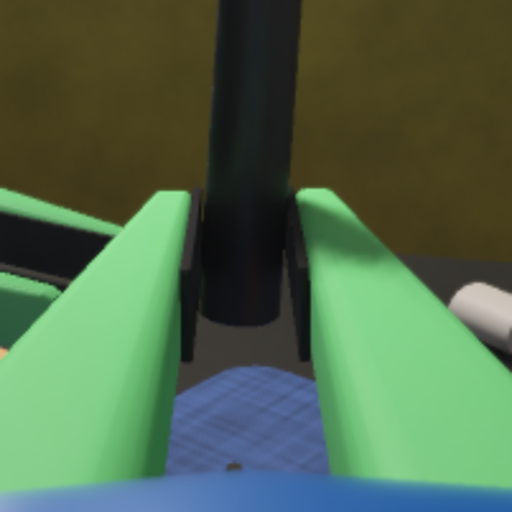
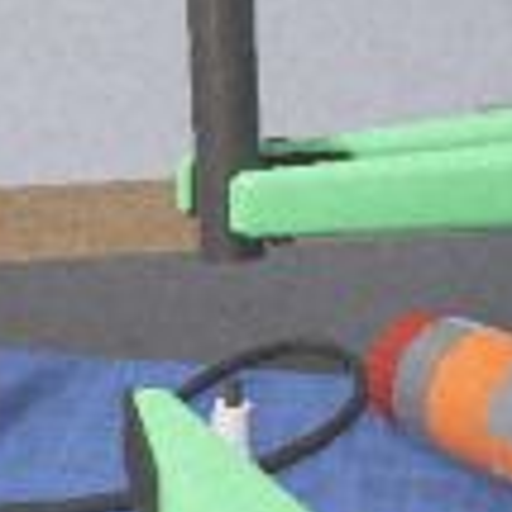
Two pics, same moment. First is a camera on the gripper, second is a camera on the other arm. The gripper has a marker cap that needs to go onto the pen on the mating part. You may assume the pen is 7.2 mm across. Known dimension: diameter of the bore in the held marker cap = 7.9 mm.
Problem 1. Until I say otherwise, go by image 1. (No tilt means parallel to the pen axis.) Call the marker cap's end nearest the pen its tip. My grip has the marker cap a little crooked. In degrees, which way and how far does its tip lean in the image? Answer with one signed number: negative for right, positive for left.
3°
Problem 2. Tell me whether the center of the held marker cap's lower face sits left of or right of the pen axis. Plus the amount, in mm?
0 mm
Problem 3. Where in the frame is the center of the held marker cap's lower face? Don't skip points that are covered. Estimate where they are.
x=238, y=312
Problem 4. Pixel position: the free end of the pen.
x=234, y=466
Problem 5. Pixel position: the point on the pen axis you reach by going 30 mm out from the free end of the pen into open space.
x=236, y=250
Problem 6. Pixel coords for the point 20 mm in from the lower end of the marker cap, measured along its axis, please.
x=248, y=165
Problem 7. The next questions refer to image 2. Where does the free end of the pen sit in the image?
x=233, y=377
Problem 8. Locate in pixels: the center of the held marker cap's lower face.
x=232, y=257
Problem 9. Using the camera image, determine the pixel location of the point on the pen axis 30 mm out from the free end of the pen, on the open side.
x=234, y=208
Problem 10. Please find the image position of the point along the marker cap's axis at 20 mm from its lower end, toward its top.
x=226, y=140
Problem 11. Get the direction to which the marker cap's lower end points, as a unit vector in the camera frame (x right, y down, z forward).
[0.07, 0.99, 0.14]
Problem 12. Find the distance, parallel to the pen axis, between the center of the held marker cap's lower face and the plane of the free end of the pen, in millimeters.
22 mm
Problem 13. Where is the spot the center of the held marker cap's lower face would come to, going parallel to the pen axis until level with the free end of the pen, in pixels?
x=232, y=377
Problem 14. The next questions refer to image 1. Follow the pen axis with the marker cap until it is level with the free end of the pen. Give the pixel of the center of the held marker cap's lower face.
x=236, y=466
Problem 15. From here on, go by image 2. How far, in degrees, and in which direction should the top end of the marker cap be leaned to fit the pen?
3° to the right
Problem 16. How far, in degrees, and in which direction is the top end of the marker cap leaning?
3° to the left
